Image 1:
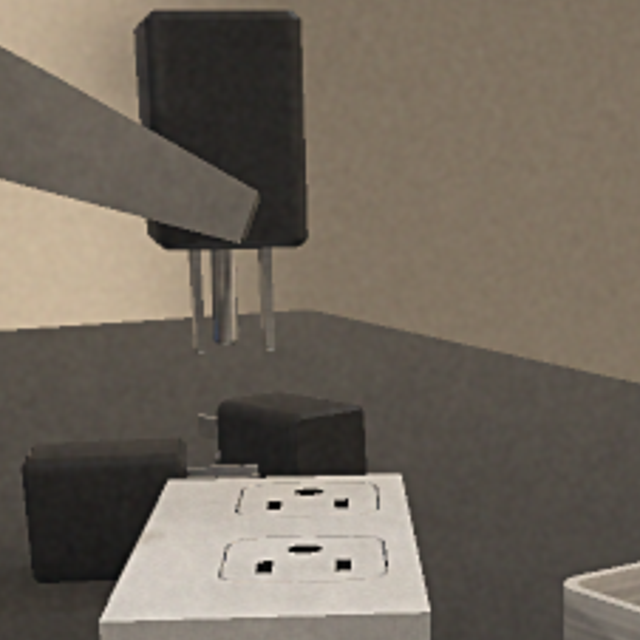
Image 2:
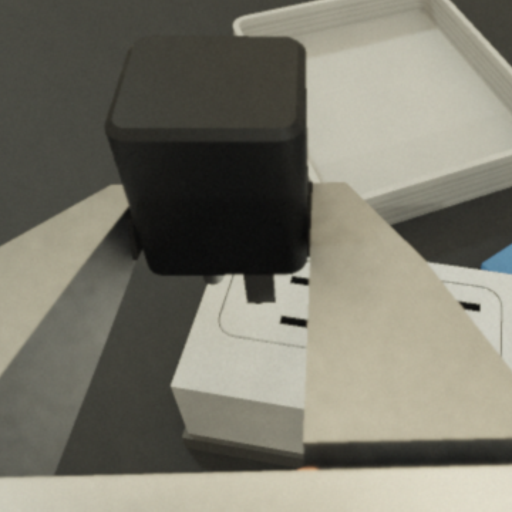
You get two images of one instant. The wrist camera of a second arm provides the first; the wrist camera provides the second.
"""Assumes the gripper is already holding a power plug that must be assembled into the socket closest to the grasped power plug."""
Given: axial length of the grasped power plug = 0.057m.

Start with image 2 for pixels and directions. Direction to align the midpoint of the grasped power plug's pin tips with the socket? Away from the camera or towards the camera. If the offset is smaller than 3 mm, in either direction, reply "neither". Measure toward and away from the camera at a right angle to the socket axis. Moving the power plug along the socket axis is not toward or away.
Away
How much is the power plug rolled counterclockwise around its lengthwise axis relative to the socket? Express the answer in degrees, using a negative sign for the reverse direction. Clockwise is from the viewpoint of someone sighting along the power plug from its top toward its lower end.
11.1
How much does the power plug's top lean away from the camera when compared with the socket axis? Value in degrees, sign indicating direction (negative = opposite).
0.2
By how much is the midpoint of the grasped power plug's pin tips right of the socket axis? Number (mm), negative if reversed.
-8.9
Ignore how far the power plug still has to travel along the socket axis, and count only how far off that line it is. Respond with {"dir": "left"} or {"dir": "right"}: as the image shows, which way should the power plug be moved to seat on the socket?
{"dir": "right"}
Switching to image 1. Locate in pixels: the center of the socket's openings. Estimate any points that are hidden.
[308, 498]
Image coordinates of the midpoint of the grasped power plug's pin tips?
[230, 346]
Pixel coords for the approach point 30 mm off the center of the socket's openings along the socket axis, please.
[302, 338]
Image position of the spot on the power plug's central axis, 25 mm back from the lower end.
[223, 206]
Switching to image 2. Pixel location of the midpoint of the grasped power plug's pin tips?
[240, 277]
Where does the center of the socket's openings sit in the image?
[280, 298]
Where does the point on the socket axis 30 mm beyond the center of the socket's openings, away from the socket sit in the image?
[273, 228]
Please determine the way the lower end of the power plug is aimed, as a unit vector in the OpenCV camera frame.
[-0.03, 0.69, 0.73]
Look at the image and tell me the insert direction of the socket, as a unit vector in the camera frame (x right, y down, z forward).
[-0.02, 0.68, 0.73]
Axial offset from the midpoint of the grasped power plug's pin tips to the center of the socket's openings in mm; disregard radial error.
28.3 mm
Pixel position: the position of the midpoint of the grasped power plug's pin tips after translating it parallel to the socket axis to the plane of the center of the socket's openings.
[250, 340]
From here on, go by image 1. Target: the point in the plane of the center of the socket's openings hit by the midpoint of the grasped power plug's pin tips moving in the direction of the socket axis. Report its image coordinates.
[238, 495]
